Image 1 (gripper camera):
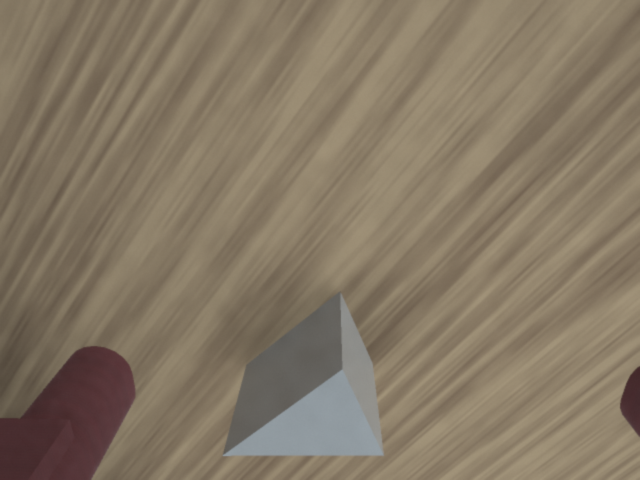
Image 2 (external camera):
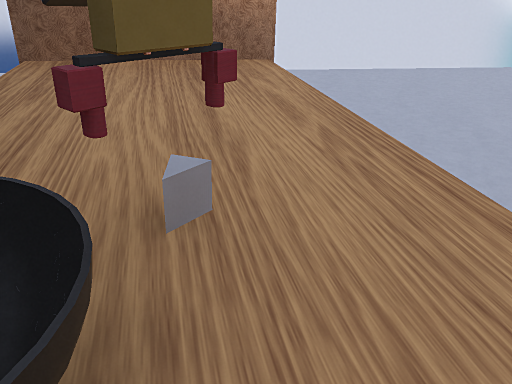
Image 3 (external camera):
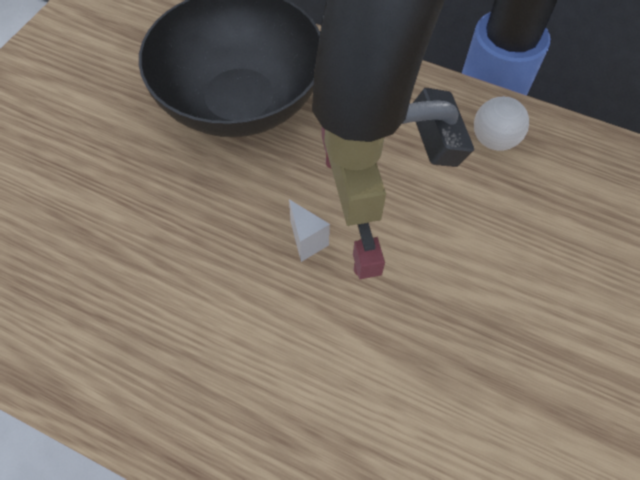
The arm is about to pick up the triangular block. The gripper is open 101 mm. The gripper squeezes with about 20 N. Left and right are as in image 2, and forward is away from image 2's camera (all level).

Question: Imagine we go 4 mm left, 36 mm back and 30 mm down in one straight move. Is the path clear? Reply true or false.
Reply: true
